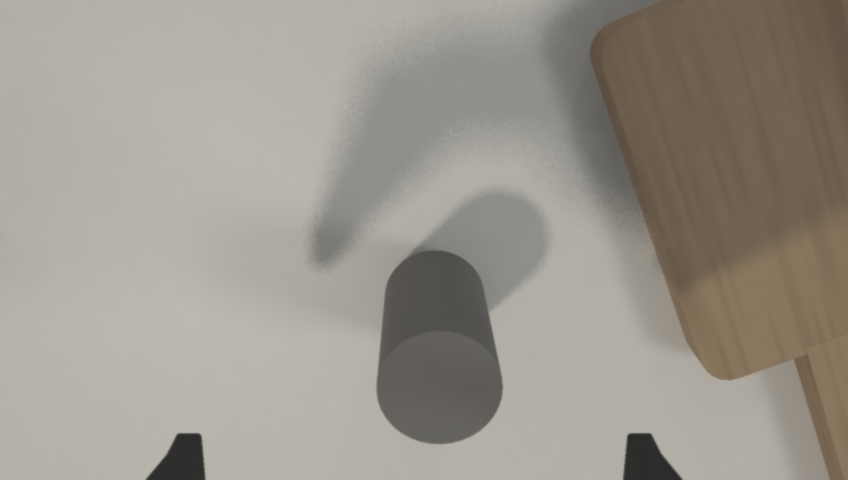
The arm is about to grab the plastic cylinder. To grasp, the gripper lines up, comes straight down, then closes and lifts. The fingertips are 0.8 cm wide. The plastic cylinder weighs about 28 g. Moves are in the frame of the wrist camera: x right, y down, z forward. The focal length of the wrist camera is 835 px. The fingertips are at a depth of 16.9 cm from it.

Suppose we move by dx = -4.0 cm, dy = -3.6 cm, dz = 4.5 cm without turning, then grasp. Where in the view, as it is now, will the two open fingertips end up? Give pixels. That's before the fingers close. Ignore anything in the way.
(92, 271) and (425, 272)

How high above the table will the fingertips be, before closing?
1.4 cm

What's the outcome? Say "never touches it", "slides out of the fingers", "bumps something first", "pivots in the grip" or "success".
bumps something first

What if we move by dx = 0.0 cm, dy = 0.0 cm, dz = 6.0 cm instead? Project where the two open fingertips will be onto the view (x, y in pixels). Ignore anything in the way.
(262, 399) and (572, 400)

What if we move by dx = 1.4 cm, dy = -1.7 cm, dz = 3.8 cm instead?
(301, 349) and (643, 349)
